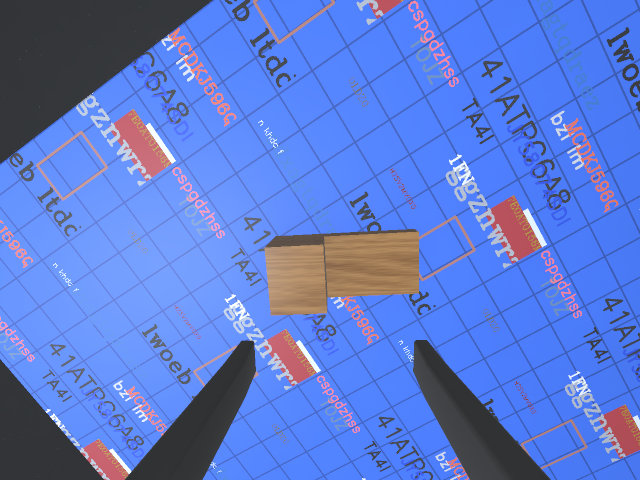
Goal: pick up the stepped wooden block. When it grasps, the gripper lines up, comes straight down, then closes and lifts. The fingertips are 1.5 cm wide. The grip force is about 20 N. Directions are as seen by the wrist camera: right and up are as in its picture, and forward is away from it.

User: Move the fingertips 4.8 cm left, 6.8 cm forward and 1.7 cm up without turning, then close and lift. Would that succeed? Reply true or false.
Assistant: false

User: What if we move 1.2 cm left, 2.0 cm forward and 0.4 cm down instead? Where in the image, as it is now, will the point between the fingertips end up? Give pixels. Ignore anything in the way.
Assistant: [306, 349]

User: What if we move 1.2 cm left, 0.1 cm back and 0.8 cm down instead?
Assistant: [306, 377]

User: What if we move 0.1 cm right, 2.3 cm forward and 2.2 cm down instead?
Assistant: [334, 383]

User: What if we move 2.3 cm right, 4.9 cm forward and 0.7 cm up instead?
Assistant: [369, 314]

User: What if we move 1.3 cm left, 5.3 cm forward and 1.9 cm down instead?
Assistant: [307, 356]

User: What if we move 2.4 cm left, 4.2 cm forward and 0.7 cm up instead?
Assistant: [287, 316]

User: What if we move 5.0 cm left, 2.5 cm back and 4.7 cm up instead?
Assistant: [195, 249]

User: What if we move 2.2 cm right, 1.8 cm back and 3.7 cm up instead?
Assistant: [395, 274]
